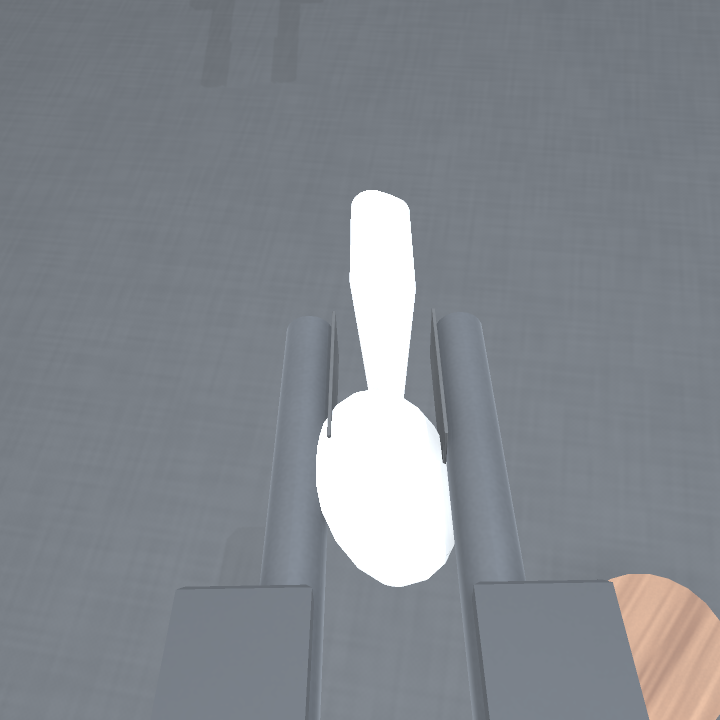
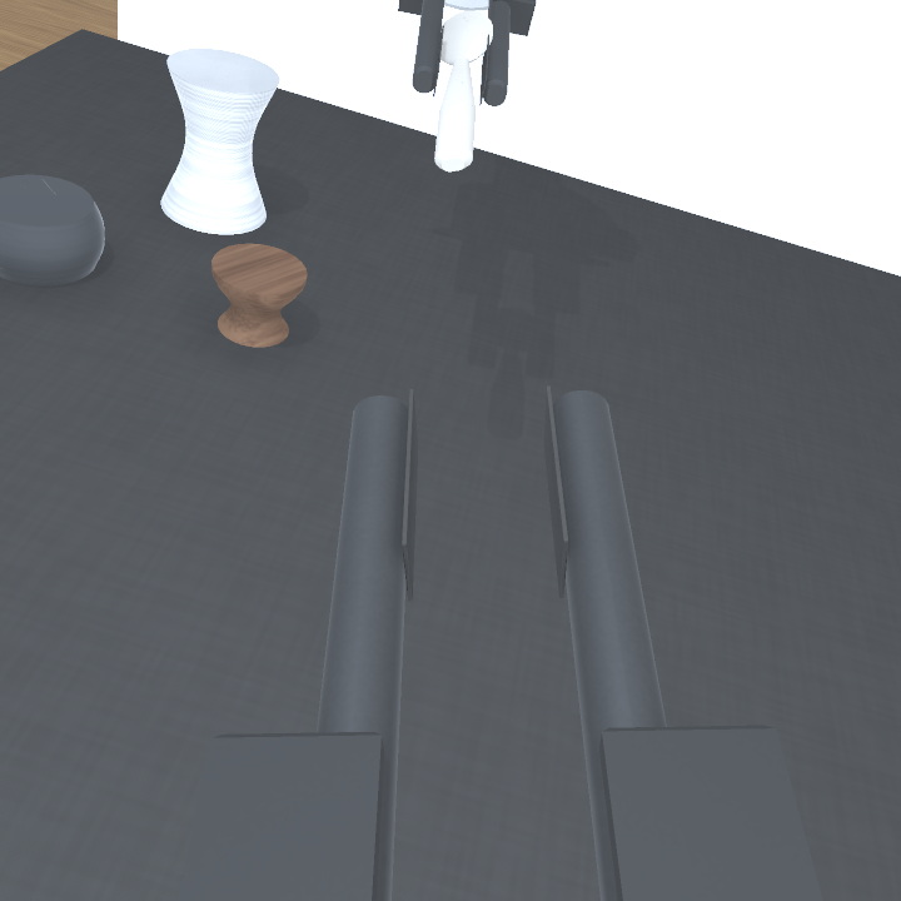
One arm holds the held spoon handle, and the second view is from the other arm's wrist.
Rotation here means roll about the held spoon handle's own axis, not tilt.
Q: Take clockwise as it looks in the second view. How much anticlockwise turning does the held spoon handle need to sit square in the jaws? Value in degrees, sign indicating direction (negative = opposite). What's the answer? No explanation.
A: -22.4
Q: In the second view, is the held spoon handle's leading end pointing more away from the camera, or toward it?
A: Toward
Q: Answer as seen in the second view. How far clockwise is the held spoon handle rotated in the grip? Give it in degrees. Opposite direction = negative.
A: -22.4
